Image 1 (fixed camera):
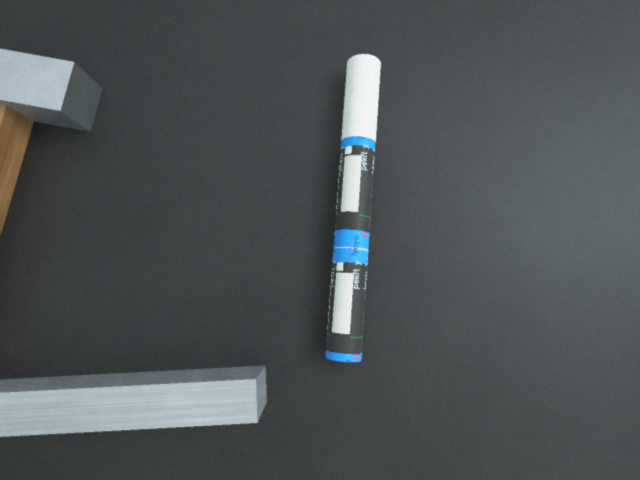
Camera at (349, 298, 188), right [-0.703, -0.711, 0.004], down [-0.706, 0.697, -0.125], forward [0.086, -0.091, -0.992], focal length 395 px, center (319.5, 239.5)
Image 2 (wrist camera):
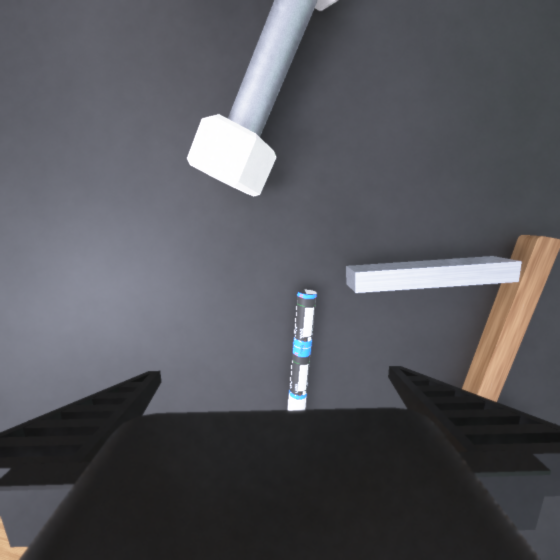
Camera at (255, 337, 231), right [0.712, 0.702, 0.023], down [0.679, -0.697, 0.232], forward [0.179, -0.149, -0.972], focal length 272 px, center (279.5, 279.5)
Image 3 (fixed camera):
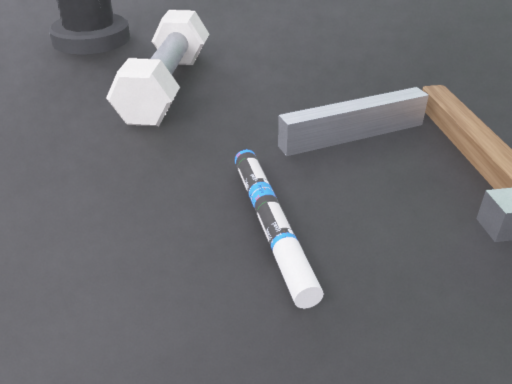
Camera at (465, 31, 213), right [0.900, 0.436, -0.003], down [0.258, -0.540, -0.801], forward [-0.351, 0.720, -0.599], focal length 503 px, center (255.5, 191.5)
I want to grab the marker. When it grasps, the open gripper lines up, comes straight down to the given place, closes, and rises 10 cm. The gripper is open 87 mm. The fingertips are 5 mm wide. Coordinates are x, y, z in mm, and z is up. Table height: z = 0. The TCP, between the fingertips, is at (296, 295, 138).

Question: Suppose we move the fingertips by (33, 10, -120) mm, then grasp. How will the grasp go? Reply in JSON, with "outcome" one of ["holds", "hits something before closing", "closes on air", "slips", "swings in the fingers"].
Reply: {"outcome": "closes on air"}
